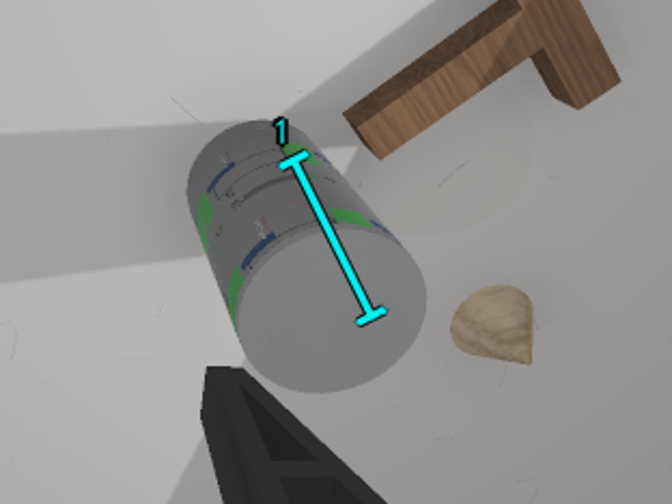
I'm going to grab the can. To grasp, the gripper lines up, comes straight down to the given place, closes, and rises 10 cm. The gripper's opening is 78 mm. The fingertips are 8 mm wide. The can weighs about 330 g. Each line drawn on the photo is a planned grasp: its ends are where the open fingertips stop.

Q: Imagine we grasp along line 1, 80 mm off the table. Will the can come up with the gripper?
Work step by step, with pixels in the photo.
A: Open fingertips: (293, 160) and (371, 316)
Way in: clear.
The fingers overlap it by 42 mm from their tips.
Width at the pads: 62 mm
Once gripped, the pads press on it about 15° from head-on.
Weight: about 330 g
Center of mass: (288, 241), 15 mm horizontally from the middle of where it's gripped
The pads can hold that.
Answer: Yes.
